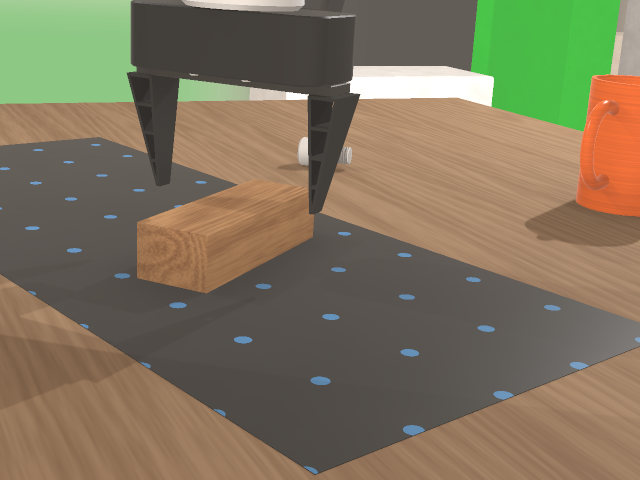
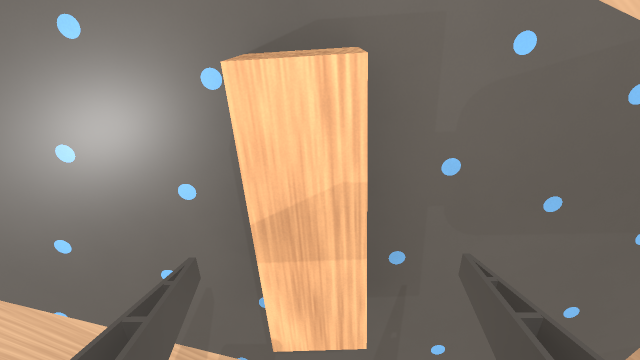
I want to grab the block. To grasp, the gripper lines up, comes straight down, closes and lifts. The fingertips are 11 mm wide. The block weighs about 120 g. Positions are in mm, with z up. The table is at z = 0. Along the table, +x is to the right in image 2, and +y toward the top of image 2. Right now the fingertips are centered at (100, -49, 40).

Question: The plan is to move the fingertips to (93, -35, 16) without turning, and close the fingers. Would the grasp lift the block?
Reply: Yes

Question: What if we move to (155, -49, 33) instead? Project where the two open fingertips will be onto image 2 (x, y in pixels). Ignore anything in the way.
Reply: (335, 258) and (589, 254)

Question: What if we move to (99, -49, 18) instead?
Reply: (212, 235) and (438, 231)

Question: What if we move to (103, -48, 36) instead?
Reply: (209, 259) and (465, 255)

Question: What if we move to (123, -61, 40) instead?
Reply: (258, 291) and (511, 288)

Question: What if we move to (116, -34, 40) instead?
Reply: (233, 237) and (510, 232)

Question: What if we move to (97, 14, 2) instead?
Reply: (199, 88) and (447, 81)

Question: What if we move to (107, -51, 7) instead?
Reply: (237, 226) and (448, 222)
